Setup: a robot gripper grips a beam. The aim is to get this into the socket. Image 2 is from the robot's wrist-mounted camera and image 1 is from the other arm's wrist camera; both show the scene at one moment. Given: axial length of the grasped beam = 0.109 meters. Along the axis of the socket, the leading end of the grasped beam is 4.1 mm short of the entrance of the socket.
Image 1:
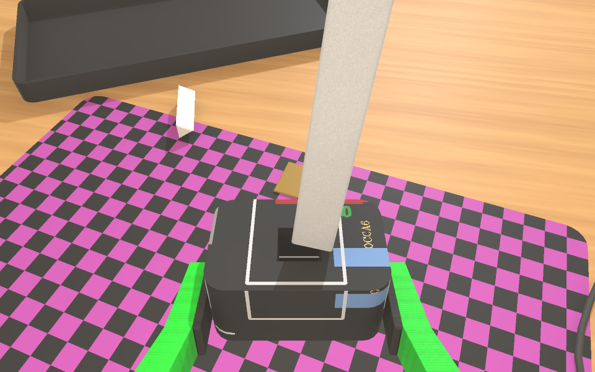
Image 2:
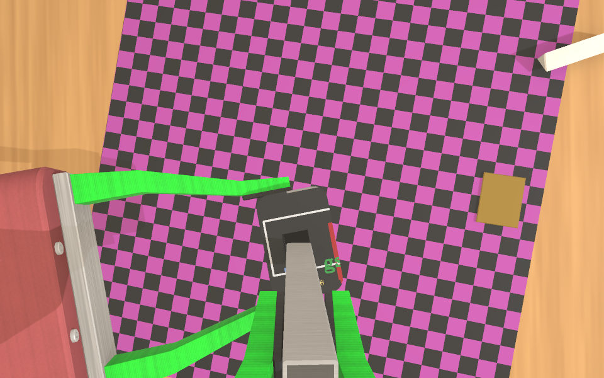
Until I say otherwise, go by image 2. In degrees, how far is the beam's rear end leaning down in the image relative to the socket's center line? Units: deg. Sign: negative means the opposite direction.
+6
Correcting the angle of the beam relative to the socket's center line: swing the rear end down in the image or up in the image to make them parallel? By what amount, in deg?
up, 6 deg
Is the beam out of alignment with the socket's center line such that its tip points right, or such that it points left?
left
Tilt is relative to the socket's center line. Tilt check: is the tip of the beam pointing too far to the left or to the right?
left
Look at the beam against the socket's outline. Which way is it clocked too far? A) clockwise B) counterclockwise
A
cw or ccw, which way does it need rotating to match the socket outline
ccw
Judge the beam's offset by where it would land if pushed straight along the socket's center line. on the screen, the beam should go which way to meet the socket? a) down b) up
b
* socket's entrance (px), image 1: (299, 244)
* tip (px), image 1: (314, 232)
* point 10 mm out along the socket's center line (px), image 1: (299, 216)
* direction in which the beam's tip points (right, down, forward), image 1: [-0.11, 0.74, 0.66]
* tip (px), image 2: (298, 255)
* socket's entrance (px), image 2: (297, 244)
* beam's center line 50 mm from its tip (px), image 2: (302, 290)
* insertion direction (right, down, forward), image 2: [0.00, 0.03, 1.00]
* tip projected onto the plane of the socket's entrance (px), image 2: (299, 253)
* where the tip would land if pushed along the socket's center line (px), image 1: (314, 243)
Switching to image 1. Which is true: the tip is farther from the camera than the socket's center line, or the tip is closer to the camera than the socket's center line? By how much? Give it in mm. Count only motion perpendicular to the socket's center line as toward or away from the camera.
0 mm
